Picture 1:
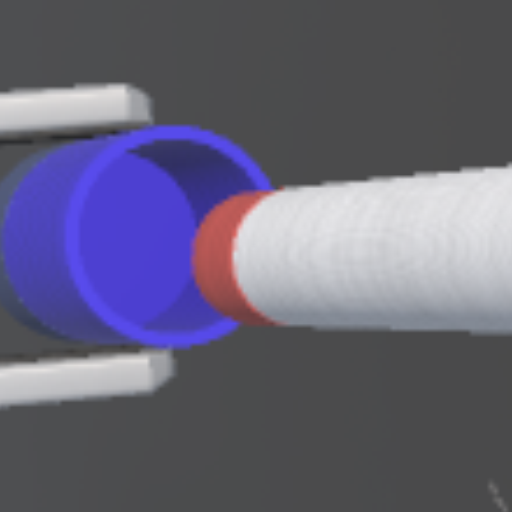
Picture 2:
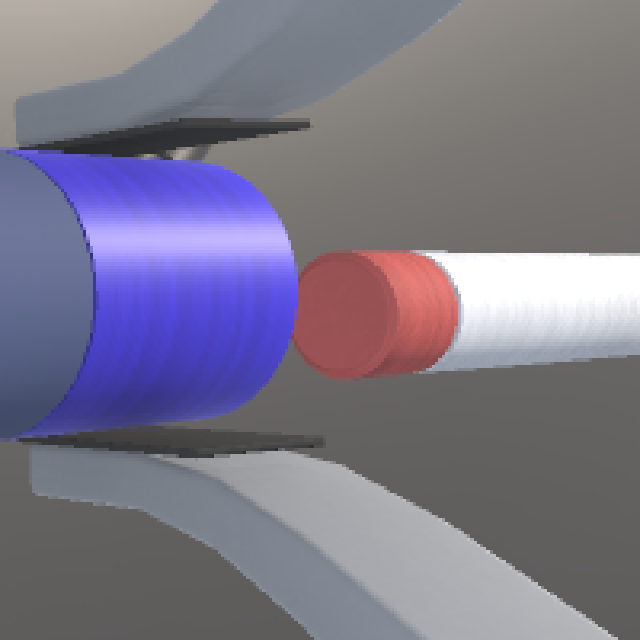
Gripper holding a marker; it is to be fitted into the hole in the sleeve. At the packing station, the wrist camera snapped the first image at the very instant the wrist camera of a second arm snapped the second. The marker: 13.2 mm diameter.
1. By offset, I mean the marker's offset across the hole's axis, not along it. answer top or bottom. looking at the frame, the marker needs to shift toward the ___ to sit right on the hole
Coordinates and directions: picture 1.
top
